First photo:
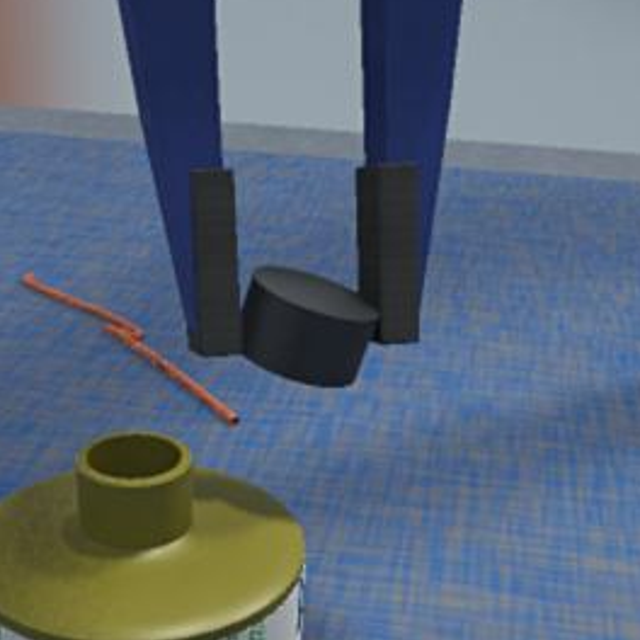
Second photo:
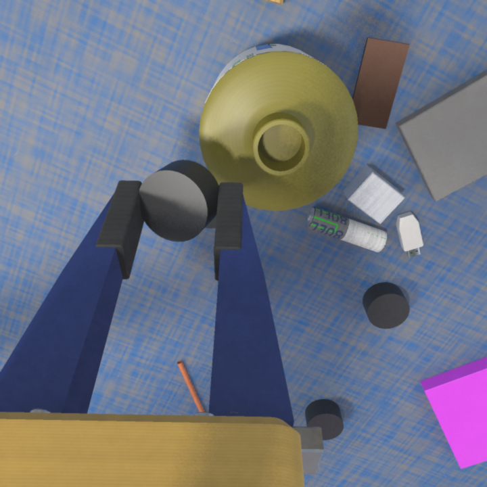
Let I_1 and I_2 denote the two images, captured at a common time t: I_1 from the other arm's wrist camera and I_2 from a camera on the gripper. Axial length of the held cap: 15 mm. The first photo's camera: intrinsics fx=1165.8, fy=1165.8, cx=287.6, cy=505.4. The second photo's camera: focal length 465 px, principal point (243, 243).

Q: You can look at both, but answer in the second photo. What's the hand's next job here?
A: Tilt the held cap's tail end 16 degrees right, pivoting on its leading end. Move the held cap 36.0 mm right and 18.8 mm toward the camera. Then push it straight on.
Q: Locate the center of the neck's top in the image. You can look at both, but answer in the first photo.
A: (134, 456)
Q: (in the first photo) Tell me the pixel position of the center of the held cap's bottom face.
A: (293, 359)
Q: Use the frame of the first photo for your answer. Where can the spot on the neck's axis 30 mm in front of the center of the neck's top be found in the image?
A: (128, 316)
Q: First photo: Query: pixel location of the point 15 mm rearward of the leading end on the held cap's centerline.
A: (316, 294)
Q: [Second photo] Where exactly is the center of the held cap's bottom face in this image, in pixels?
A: (188, 194)
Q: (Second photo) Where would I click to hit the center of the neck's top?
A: (281, 148)
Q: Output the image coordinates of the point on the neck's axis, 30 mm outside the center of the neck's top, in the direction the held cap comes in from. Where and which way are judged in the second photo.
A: (287, 169)
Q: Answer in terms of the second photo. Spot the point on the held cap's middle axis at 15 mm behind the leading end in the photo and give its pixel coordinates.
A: (172, 206)
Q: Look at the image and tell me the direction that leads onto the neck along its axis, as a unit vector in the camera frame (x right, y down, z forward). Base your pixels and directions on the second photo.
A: [0.01, -0.43, 0.90]
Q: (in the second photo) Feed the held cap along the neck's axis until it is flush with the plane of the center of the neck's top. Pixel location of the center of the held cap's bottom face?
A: (191, 184)
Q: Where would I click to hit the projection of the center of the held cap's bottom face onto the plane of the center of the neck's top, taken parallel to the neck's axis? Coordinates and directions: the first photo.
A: (292, 407)
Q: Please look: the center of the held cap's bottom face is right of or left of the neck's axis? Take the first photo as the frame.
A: right
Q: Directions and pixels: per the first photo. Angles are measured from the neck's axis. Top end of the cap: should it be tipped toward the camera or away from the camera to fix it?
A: toward
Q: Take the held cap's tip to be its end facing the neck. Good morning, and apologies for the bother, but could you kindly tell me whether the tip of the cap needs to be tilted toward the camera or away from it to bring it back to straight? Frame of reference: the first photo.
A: Away
